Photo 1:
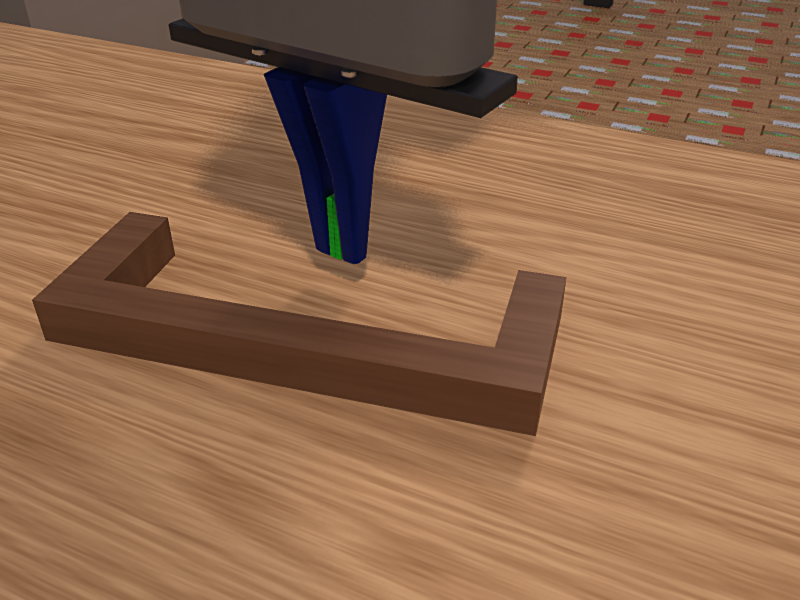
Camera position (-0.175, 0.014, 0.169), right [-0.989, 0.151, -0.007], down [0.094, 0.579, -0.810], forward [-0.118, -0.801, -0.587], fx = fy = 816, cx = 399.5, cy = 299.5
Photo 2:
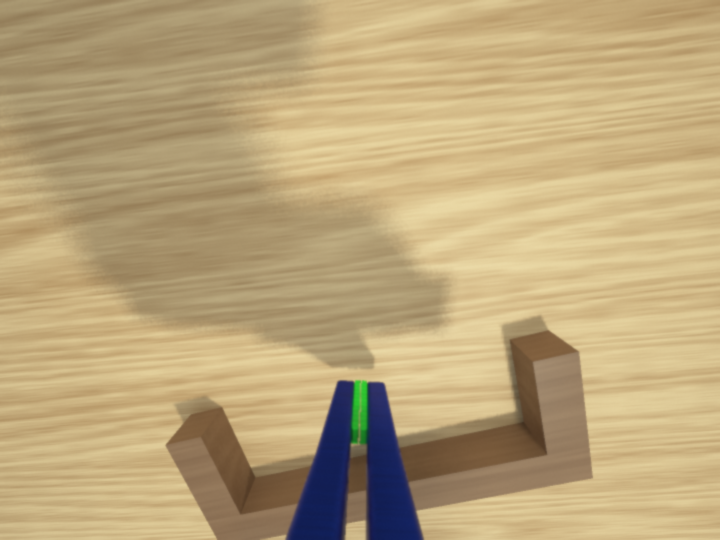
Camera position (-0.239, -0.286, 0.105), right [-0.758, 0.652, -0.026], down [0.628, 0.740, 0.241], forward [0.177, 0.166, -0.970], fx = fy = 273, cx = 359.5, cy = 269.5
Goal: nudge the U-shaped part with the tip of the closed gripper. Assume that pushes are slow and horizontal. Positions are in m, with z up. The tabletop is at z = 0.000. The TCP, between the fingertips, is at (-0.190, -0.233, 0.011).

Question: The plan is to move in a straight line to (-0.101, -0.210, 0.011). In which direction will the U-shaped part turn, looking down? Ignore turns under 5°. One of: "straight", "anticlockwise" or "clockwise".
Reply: anticlockwise
